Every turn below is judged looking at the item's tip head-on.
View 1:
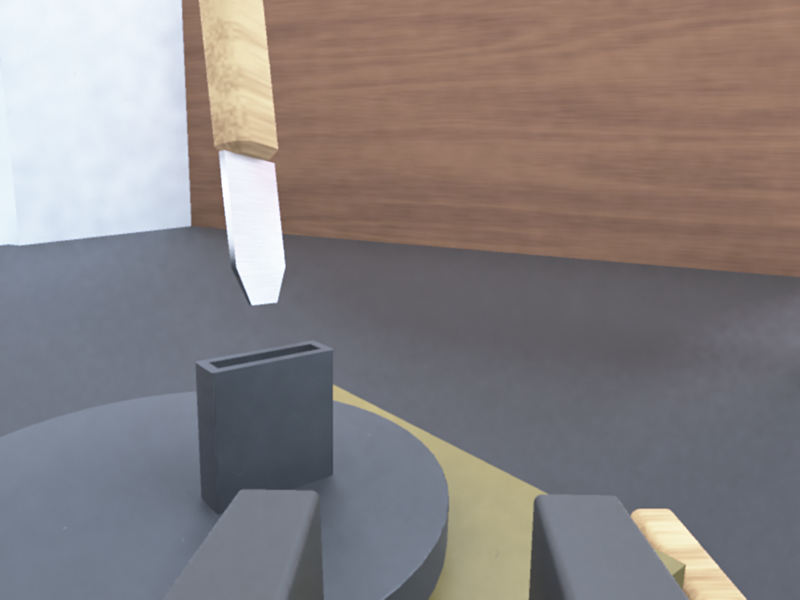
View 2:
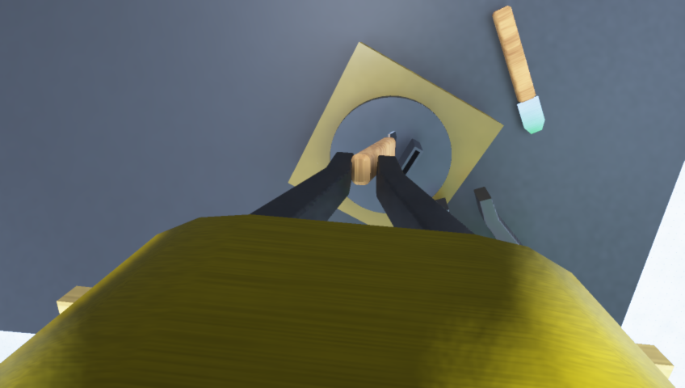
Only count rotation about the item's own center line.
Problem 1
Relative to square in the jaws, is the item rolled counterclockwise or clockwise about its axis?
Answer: clockwise
